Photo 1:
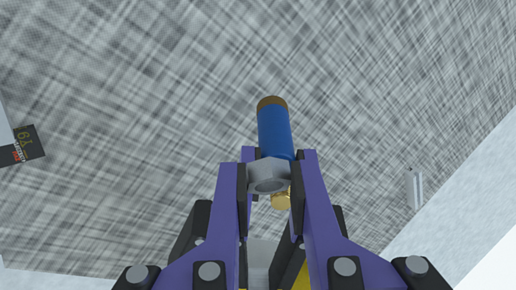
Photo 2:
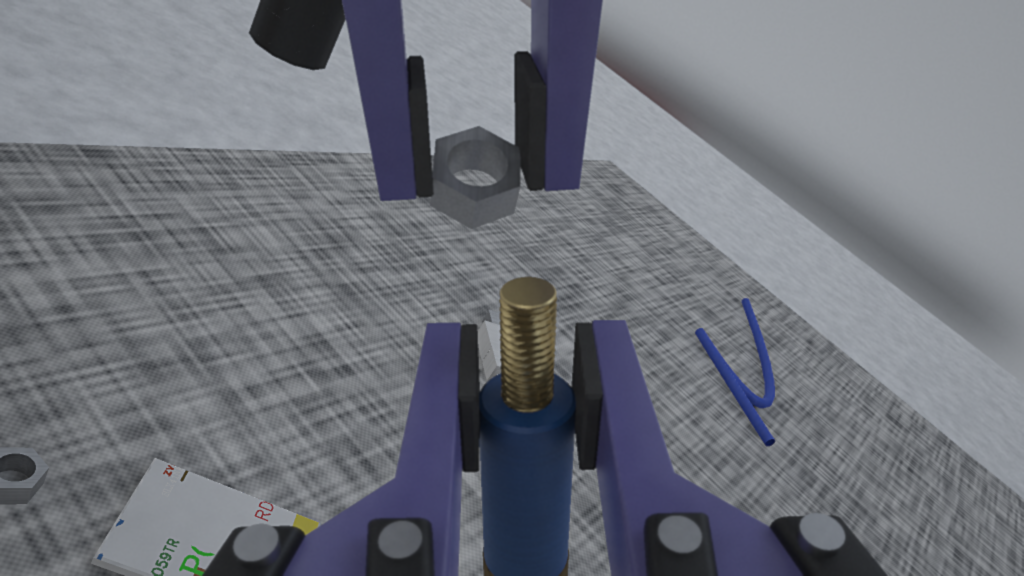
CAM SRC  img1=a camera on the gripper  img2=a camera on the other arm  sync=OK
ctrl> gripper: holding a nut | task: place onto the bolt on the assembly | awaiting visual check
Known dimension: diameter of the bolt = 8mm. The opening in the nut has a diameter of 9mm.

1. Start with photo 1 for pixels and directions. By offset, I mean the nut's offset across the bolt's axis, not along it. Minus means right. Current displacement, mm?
4 mm
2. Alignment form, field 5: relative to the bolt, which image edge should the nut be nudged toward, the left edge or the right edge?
Right edge
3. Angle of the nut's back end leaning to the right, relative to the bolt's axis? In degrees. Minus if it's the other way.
+4
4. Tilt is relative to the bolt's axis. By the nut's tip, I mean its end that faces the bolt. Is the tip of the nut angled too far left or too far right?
Too far left
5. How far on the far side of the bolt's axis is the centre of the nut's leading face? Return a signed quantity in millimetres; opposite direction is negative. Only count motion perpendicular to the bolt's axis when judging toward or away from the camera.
-22
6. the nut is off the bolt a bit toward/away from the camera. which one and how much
toward, 22 mm
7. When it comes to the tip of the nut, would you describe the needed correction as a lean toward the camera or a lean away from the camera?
Away
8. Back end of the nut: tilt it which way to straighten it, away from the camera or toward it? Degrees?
Toward the camera, 25°
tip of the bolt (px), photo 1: (281, 203)
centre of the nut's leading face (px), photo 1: (266, 166)
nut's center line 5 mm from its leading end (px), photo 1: (268, 181)
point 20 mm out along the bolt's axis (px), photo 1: (286, 249)
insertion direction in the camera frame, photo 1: [-0.02, -0.62, 0.78]
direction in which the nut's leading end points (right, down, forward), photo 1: [-0.13, -0.89, 0.44]
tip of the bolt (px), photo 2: (528, 290)
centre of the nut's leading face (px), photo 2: (472, 191)
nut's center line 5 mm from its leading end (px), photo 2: (476, 170)
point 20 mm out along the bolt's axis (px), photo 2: (529, 152)
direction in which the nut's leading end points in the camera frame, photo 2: [-0.14, 0.52, 0.84]
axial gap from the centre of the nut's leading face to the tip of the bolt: 5 mm
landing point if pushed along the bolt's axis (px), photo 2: (473, 218)
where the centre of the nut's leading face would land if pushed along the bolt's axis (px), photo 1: (265, 156)
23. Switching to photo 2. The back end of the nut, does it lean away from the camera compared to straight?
No
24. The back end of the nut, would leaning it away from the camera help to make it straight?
Yes
